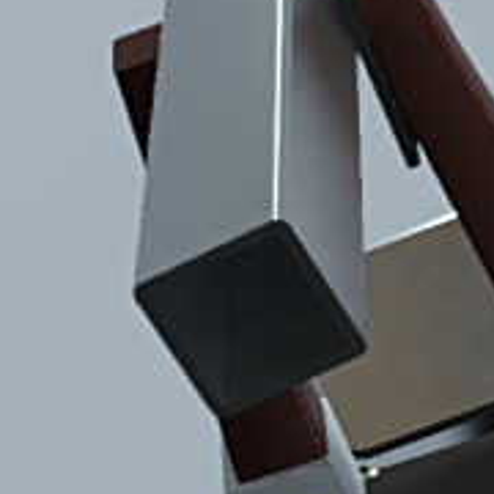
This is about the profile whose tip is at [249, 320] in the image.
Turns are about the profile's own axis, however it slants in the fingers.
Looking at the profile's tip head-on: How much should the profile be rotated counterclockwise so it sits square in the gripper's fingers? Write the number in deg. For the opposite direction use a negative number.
-8.4
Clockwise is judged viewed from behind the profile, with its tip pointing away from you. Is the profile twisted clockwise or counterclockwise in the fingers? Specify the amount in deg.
8.4° clockwise
